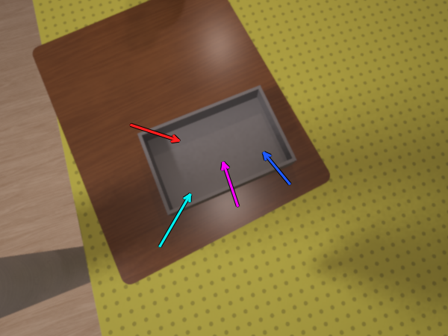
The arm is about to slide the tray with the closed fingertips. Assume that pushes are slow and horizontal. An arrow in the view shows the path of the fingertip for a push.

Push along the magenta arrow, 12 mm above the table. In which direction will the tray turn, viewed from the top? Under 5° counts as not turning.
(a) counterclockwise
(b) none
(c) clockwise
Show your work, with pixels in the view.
The push goes from (237, 205) to (223, 162).
In the view, it goes mostly up.
The center of mass is at (217, 150).
The push's line passes through the center of mass.
Pushing up, through the center of mass, slides it with almost no turn.
Answer: b
